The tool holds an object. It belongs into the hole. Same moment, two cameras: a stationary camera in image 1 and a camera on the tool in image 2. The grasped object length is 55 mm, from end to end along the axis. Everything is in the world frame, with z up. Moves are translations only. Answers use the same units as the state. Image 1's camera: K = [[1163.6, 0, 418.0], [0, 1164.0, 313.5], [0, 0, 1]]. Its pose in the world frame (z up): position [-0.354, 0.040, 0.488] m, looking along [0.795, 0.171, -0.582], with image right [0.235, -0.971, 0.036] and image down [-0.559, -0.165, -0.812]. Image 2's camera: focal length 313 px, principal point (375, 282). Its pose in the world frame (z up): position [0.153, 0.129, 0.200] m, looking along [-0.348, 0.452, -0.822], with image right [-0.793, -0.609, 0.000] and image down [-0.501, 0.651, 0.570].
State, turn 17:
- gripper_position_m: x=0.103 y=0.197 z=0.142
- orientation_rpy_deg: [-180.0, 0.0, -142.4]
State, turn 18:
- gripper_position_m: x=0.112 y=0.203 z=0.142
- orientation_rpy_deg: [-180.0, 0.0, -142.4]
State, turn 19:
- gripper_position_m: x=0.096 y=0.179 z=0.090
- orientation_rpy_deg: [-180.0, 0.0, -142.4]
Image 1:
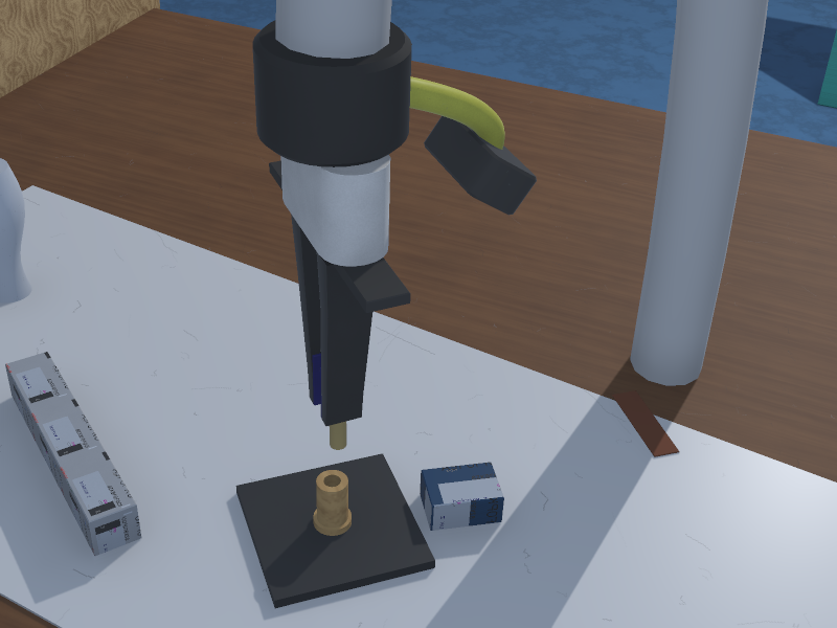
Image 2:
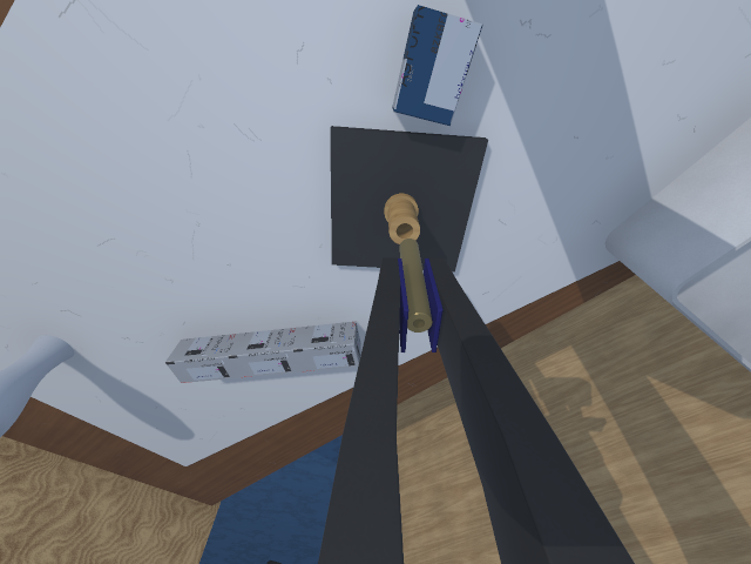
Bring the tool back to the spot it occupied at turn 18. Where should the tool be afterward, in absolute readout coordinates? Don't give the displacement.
x=0.112 y=0.203 z=0.142
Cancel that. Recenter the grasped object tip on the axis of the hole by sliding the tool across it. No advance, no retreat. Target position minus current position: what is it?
x=-0.002 y=0.003 z=0.000
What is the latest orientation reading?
[-180.0, 0.0, -142.4]
